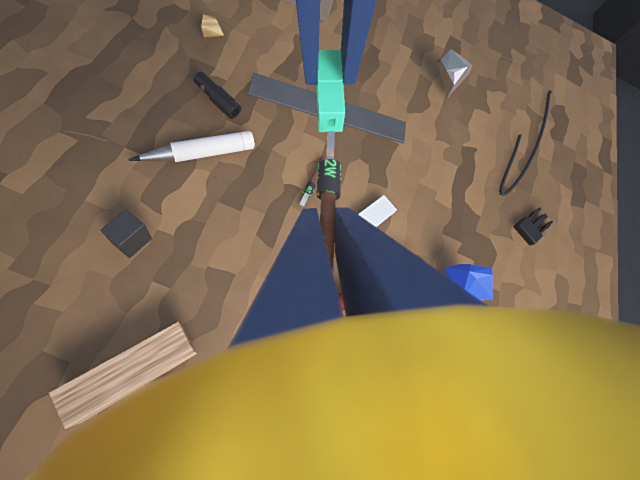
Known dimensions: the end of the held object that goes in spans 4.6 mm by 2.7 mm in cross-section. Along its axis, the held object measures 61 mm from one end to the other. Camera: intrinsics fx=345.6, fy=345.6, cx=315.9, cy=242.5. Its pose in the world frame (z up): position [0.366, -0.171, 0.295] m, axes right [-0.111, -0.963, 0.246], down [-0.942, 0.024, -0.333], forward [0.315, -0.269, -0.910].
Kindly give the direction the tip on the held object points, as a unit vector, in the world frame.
[0.99, -0.15, 0.04]
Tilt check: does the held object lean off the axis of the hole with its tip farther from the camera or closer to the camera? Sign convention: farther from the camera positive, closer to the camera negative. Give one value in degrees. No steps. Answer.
0
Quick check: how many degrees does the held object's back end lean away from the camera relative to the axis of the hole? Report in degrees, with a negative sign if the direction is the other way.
0
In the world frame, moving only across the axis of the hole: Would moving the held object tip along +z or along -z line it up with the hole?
-z
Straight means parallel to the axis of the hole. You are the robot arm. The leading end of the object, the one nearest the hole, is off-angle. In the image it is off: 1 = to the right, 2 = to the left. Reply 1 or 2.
1
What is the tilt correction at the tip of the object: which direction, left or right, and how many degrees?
Left, 5°
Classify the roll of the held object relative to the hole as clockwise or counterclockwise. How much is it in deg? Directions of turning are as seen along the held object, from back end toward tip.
Unclear from this view: somewhere between 11° clockwise and 21° counterclockwise. I'd look again from closer, or from another side.
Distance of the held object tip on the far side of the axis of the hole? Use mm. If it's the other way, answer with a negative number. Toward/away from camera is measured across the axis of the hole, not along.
-3
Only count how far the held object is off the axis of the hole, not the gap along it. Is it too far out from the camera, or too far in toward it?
Too far in toward the camera, 3 mm.
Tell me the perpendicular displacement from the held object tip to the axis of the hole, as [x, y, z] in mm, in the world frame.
[0.0, -1.2, -2.4]
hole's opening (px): (331, 122)
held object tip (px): (330, 134)
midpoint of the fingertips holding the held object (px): (325, 229)
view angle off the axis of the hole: 52°
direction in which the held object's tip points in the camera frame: [0.05, -0.95, 0.32]
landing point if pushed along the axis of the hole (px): (330, 118)
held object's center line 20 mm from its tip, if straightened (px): (333, 180)
